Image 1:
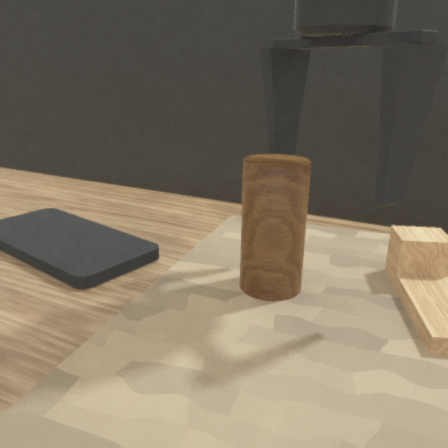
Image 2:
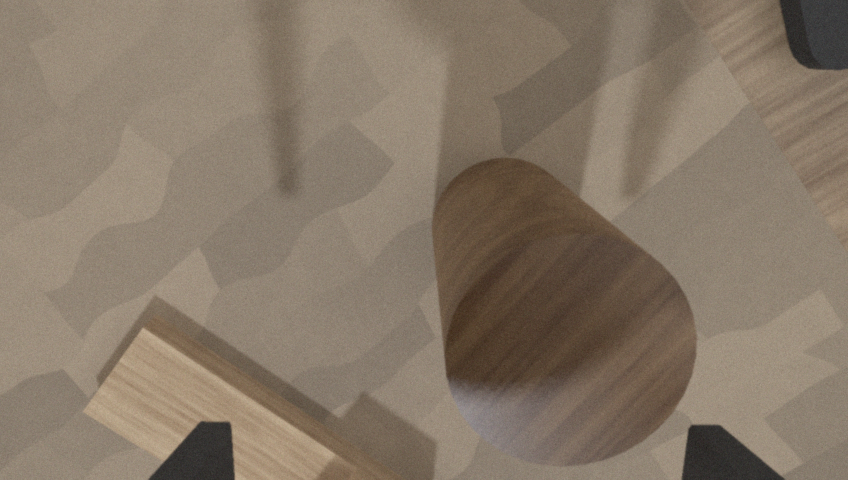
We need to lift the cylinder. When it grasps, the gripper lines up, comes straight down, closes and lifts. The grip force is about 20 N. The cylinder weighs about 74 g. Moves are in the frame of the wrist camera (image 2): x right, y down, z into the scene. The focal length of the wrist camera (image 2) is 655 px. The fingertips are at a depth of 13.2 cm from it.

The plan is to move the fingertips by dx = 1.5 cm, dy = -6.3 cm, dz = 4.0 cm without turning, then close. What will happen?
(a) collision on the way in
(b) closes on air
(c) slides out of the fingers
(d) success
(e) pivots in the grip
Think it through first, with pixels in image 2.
Open fingertips: (336, 163) and (683, 168)
Their height above the table: 1.8 cm
Way in: clear.
The fingers overlap it by 7.0 cm from their tips.
Width at the pads: 3.9 cm
Once gripped, the pads press on it about 15° from head-on.
Weight: about 74 g
Center of mass: (527, 274), 1.8 cm horizontally from the middle of where it's gripped
The pads can hold that.
Answer: d
